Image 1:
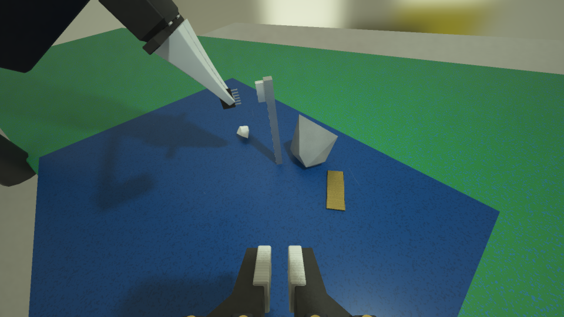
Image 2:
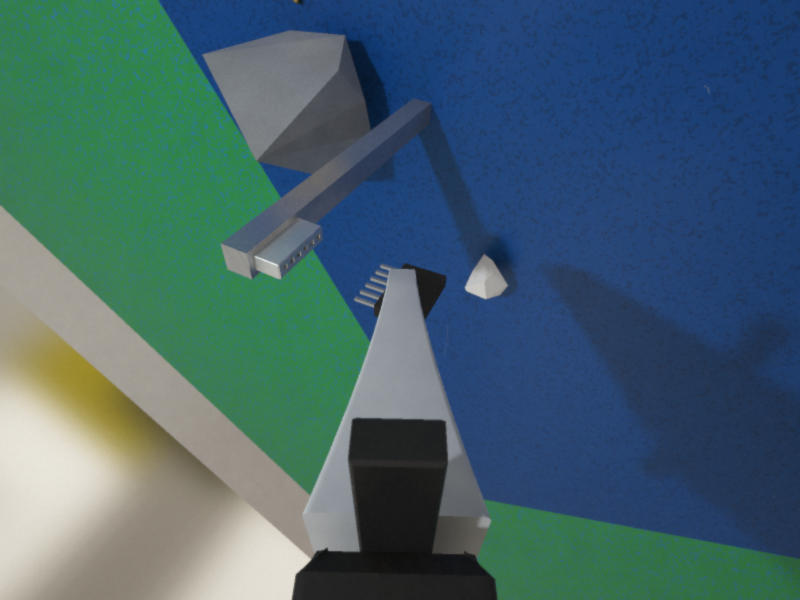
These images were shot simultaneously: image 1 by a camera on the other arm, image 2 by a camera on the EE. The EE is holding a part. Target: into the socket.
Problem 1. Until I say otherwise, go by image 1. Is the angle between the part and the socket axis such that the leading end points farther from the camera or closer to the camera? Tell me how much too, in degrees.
1° farther
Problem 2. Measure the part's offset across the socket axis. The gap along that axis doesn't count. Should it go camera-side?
Yes.
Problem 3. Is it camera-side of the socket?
No.
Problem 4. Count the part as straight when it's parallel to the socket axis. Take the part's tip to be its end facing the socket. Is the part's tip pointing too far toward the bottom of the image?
No
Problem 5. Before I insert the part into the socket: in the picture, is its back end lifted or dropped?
Dropped
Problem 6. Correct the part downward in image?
No
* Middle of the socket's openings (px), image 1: x=256, y=92
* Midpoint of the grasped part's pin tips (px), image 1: x=239, y=96
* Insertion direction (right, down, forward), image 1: [0.98, -0.18, 0.06]
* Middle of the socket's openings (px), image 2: x=302, y=252
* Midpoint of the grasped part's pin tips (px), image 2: x=368, y=281
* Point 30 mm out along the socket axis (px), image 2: x=386, y=284
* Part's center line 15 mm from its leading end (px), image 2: x=411, y=295
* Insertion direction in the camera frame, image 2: [-0.89, -0.35, 0.29]
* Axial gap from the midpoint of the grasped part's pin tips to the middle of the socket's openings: 20.9 mm
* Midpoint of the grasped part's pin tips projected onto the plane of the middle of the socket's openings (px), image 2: x=313, y=260
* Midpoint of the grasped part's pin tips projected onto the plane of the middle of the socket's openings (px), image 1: x=257, y=93
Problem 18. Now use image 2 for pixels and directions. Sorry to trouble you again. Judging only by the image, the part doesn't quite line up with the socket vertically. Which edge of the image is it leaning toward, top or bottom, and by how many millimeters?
Bottom, 1.2 mm
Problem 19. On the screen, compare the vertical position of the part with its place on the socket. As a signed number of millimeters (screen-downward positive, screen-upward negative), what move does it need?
-1.2 mm
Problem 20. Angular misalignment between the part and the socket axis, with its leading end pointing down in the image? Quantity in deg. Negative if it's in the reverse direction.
2
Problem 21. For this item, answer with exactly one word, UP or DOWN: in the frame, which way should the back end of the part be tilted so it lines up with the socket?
DOWN
